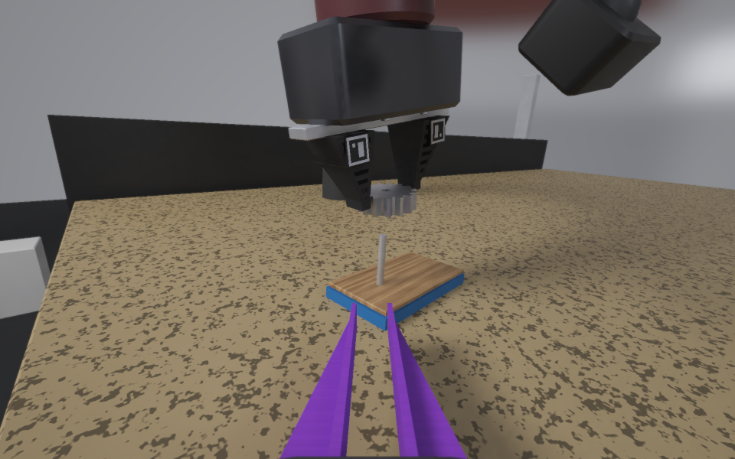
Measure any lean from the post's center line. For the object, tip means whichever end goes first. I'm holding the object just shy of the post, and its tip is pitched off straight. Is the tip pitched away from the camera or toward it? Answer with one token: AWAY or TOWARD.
AWAY

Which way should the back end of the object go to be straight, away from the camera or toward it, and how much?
Away from the camera, 5 degrees.

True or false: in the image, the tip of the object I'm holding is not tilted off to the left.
True
